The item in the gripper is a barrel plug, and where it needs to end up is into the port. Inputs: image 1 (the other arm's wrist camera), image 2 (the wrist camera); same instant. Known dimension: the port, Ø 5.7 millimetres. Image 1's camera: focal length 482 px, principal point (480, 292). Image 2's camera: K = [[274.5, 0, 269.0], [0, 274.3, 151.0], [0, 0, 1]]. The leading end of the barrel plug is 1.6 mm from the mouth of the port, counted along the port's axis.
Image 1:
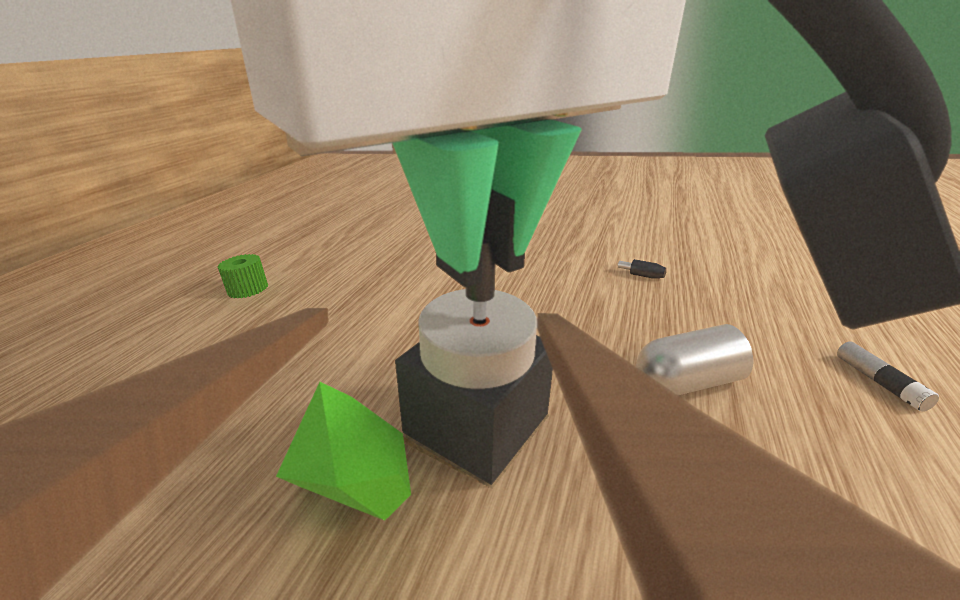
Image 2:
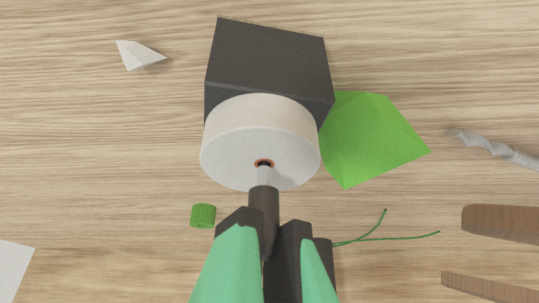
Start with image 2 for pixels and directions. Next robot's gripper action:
It's lined up and straight, so slide it straight in.
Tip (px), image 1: (479, 317)
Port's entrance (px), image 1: (479, 320)
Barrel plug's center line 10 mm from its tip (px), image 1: (479, 296)
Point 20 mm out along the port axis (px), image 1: (480, 277)
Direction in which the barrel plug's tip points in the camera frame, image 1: [-0.01, 0.85, 0.52]
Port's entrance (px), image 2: (264, 164)
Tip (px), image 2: (264, 167)
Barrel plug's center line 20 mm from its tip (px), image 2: (263, 215)
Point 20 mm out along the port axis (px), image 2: (263, 211)
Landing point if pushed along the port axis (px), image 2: (264, 164)
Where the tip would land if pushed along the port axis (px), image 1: (479, 320)
